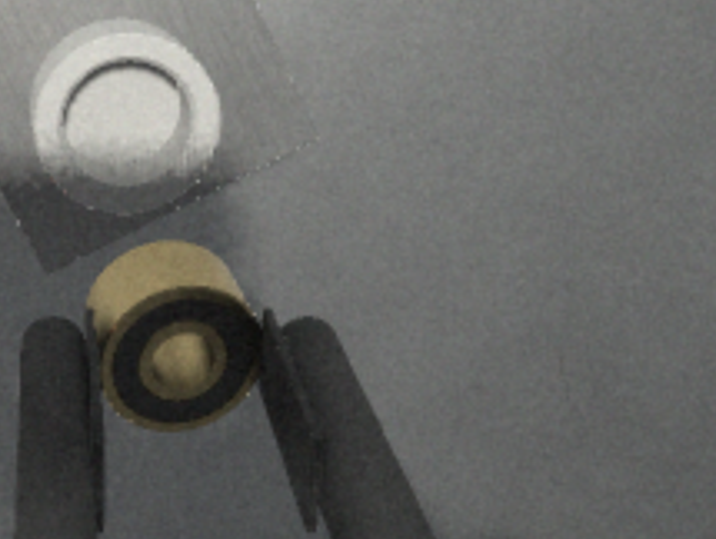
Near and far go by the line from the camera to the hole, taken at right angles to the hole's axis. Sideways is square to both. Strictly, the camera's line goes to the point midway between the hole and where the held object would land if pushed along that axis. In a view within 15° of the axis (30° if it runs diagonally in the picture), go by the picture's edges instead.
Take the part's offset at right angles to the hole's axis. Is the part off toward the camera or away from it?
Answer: away

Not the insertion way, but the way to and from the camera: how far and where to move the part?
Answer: 14.3 mm closer to the camera

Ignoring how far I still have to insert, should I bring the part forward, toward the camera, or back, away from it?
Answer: I should bring it forward.

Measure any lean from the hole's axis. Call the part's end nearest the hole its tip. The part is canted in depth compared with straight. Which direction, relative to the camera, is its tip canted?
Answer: Toward the camera

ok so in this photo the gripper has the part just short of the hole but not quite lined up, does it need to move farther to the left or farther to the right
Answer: farther to the right

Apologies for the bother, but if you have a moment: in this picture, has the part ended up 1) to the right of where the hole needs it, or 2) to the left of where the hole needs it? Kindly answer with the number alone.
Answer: 2
